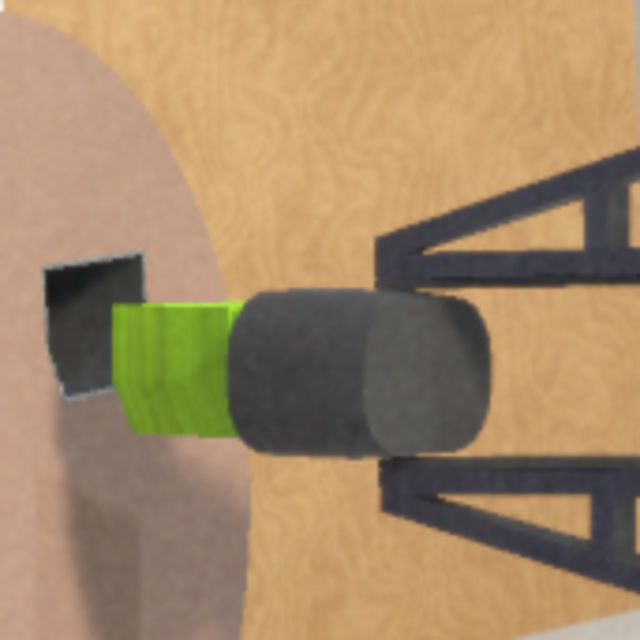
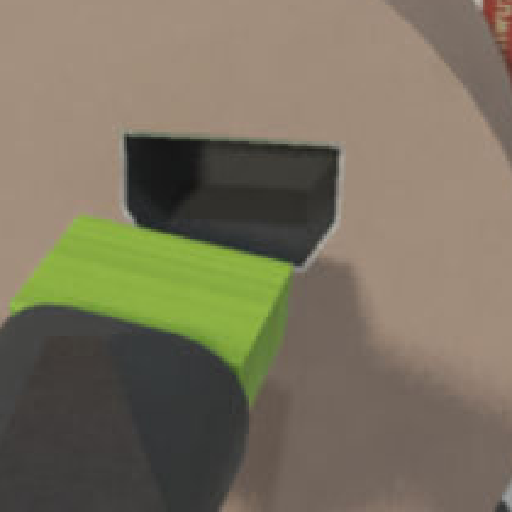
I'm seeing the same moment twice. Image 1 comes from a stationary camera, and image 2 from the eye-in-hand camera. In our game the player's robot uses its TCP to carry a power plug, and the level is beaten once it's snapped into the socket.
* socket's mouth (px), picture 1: (97, 325)
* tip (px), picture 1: (175, 367)
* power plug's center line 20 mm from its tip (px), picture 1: (319, 372)
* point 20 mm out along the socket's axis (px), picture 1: (256, 326)
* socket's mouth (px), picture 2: (230, 203)
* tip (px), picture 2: (180, 298)
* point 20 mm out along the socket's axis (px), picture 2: (208, 313)
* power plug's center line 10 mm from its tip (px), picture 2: (145, 356)
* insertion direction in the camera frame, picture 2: [0.10, -0.50, 0.86]
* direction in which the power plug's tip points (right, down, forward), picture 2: [0.29, -0.48, 0.83]
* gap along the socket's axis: 11.7 mm
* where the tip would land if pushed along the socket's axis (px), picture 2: (195, 235)
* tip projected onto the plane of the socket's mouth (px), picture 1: (82, 366)
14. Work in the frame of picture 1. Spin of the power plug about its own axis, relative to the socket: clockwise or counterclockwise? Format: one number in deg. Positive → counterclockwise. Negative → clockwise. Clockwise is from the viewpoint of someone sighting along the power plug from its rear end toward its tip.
-4.2
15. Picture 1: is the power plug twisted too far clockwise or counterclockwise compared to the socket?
clockwise
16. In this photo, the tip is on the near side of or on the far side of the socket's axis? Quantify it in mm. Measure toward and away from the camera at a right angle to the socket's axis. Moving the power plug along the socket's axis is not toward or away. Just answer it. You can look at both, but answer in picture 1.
3.1 mm to the near side
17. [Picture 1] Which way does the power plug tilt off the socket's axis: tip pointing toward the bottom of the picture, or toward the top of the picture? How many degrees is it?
1.2° up
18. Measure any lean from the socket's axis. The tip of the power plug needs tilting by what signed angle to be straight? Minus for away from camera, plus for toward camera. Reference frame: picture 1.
+11.2°
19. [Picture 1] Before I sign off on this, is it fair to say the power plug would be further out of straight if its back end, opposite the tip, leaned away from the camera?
No
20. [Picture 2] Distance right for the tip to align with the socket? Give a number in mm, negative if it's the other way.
+2.8
